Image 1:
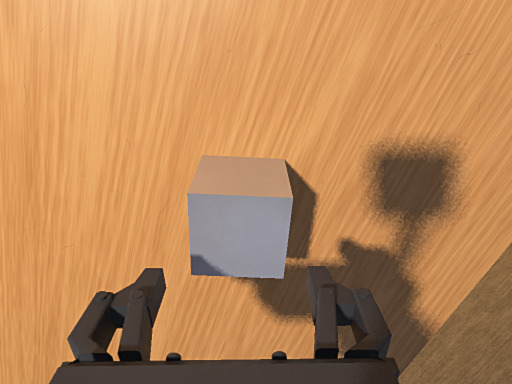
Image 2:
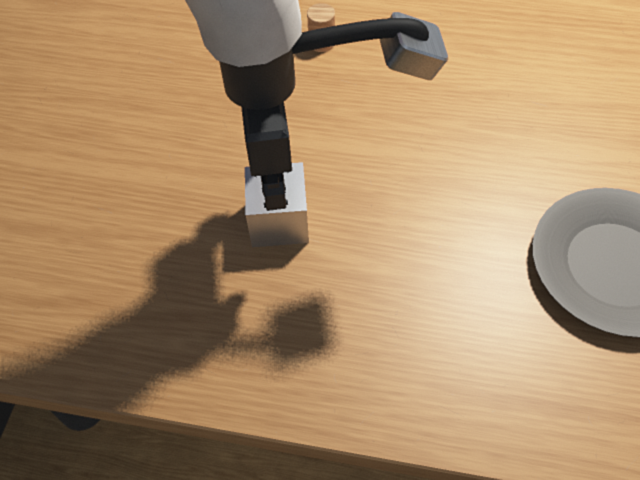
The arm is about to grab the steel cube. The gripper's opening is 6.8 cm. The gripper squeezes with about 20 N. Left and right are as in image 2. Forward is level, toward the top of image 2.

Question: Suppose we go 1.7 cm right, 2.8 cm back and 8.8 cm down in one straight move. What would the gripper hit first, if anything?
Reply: The steel cube
